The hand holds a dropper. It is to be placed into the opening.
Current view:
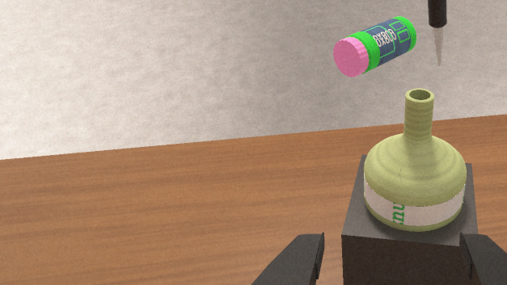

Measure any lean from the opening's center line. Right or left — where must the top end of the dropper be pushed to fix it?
It must be pushed to the right.

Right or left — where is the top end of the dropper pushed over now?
It is pushed over to the left.

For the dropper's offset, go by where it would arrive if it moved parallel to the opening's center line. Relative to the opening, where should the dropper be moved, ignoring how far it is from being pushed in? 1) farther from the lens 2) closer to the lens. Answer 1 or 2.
2

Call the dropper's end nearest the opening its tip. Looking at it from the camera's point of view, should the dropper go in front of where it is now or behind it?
front

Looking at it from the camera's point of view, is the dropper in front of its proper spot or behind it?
behind

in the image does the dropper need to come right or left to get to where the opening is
left

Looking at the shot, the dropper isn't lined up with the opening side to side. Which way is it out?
Right

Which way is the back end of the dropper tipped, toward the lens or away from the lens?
Toward the lens
